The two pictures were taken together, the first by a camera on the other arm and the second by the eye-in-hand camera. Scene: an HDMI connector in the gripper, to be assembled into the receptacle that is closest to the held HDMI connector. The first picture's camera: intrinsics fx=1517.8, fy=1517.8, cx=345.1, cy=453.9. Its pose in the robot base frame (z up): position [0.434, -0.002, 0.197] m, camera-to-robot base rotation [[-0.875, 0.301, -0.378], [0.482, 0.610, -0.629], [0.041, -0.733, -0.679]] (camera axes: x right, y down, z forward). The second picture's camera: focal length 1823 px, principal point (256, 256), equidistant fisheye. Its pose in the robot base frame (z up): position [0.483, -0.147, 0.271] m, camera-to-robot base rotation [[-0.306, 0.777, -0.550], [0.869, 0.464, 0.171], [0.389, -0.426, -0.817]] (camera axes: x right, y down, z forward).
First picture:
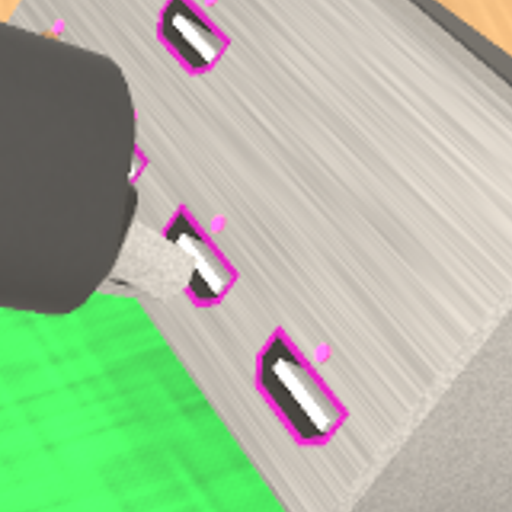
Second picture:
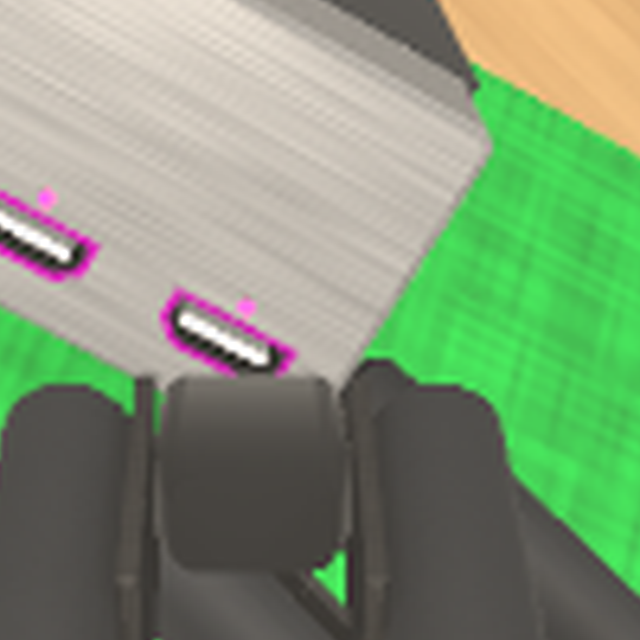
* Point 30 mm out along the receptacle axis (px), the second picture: (219, 453)
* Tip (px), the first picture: (142, 276)
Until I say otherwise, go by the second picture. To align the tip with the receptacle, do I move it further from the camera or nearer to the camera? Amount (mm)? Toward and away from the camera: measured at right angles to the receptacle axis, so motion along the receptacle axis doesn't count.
4.5 mm further
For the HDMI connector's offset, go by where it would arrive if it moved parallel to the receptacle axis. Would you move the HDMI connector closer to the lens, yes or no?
No
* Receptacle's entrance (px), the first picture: (295, 392)
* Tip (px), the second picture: (249, 395)
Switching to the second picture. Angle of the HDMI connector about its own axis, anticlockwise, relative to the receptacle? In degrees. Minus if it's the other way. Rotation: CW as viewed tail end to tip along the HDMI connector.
30
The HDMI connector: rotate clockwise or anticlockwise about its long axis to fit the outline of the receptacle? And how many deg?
30° clockwise
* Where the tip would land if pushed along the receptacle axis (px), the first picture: (326, 355)
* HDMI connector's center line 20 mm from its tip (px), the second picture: (251, 461)
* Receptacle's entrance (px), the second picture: (223, 342)
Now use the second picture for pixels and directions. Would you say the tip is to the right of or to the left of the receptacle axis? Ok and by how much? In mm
2.9 mm right
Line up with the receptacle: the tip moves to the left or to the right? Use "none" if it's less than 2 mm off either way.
Left
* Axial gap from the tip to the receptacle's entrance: 25.6 mm
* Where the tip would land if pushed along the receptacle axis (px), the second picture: (249, 306)
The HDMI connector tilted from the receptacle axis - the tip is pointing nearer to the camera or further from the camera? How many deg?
6° further
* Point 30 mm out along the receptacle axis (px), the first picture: (72, 304)
